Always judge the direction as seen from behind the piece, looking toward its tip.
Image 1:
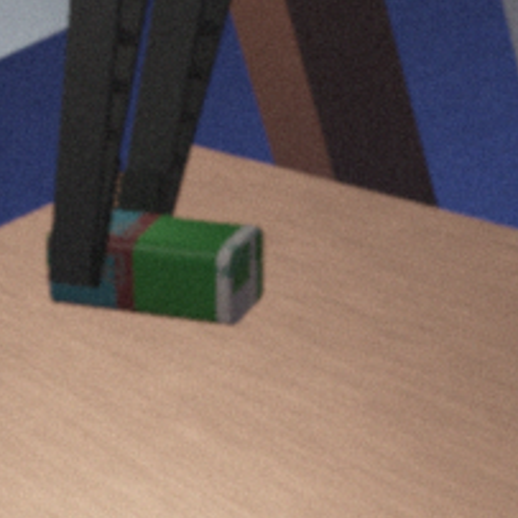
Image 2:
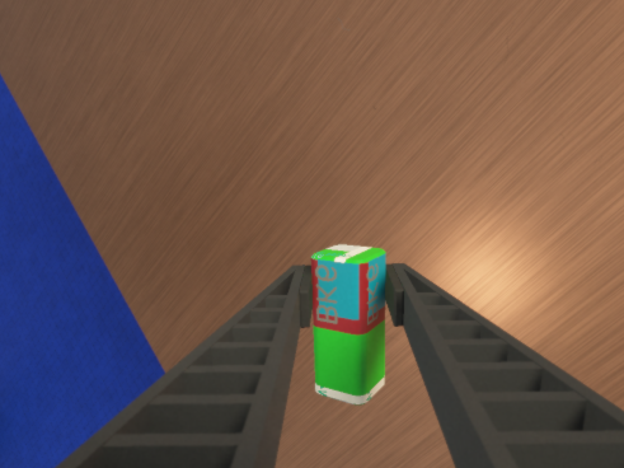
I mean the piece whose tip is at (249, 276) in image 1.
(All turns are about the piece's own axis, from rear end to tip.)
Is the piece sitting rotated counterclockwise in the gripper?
no
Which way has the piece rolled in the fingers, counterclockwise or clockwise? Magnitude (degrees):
30 degrees clockwise
